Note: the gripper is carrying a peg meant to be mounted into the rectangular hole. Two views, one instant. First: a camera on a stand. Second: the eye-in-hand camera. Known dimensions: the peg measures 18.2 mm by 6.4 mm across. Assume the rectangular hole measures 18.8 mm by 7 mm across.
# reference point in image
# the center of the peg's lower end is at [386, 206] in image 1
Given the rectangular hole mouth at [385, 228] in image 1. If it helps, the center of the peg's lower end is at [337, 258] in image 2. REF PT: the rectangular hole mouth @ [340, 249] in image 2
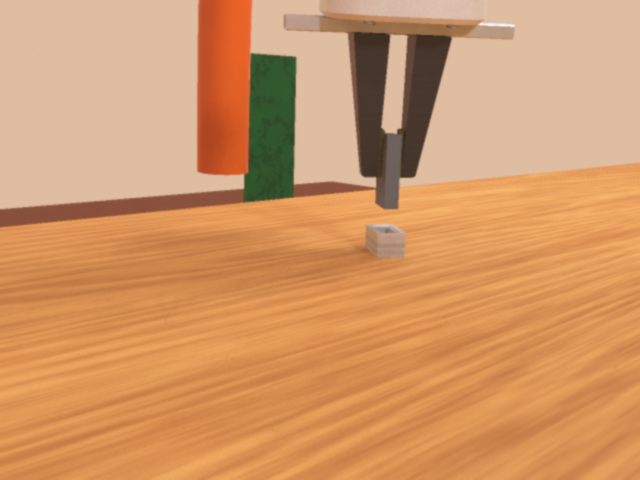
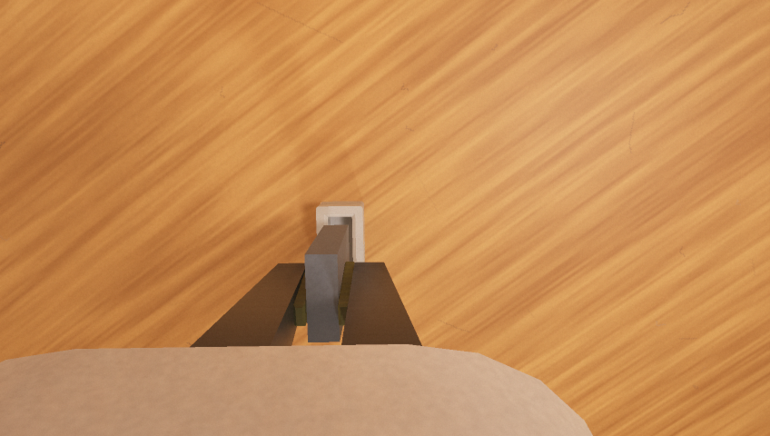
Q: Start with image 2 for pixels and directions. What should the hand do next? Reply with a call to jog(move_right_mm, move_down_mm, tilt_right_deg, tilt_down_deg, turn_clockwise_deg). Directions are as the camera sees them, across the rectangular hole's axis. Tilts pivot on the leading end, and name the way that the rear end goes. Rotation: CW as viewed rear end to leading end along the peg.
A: jog(0.0, -0.1, 0, 0, 0)
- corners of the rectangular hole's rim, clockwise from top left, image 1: [373, 225], [387, 225], [397, 232], [382, 232]
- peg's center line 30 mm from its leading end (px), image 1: [389, 140]
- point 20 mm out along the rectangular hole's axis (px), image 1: [387, 185]
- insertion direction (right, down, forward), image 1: [-0.03, 0.98, 0.19]
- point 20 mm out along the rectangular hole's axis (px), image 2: [333, 268]
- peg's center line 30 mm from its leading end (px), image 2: [324, 294]
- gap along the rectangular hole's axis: 0.0103 m
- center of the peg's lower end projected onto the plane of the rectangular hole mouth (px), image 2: [340, 249]
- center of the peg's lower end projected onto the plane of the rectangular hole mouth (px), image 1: [385, 228]
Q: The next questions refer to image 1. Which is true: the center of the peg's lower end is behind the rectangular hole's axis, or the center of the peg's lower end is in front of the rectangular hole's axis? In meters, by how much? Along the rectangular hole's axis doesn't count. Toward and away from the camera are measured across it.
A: in front, 0.0001 m
